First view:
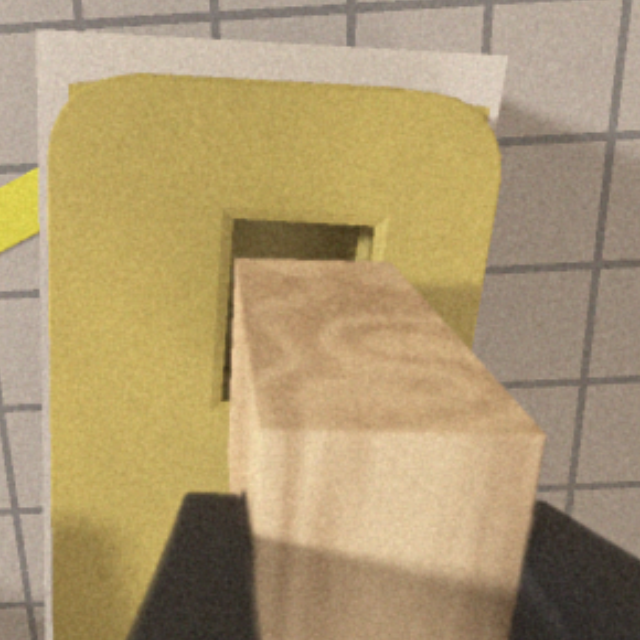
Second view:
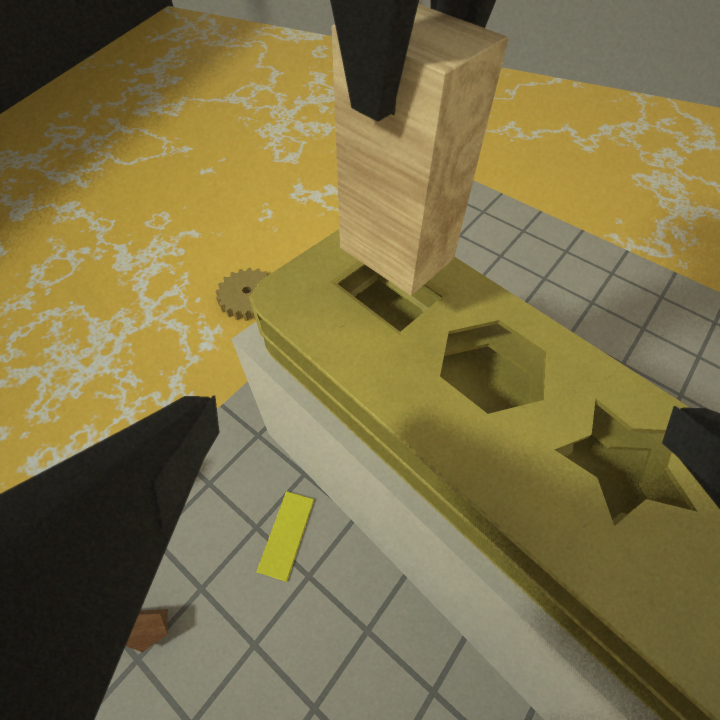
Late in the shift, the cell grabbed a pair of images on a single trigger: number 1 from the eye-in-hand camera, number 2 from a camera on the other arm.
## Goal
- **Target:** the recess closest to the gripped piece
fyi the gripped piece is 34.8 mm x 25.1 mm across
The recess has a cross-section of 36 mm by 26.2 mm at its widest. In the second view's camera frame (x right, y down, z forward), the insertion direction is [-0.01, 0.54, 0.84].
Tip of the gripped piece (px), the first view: (305, 361)
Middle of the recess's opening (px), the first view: (296, 318)
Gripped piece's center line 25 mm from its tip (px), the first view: (323, 416)
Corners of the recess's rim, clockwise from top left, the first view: (233, 219), (377, 227), (353, 410), (221, 403)
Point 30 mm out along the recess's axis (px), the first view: (313, 370)
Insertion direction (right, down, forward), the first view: [0.01, -0.38, 0.93]
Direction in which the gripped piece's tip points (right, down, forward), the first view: [0.01, -0.38, 0.93]
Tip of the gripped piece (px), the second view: (396, 253)
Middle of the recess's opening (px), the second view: (389, 287)
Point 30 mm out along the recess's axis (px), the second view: (394, 231)
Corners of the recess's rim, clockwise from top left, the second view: (336, 281), (379, 250), (443, 294), (400, 330)
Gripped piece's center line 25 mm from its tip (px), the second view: (402, 197)
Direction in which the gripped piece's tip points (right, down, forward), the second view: [-0.01, 0.54, 0.84]
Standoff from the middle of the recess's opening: 20 mm
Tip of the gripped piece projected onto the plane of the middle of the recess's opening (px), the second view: (392, 290)
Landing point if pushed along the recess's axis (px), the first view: (295, 328)
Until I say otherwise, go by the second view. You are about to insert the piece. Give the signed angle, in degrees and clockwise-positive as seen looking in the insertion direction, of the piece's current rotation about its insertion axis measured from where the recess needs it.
-2°
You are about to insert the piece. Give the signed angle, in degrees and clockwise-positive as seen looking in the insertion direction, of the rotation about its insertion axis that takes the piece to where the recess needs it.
+2°
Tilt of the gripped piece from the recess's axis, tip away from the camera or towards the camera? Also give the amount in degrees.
0°
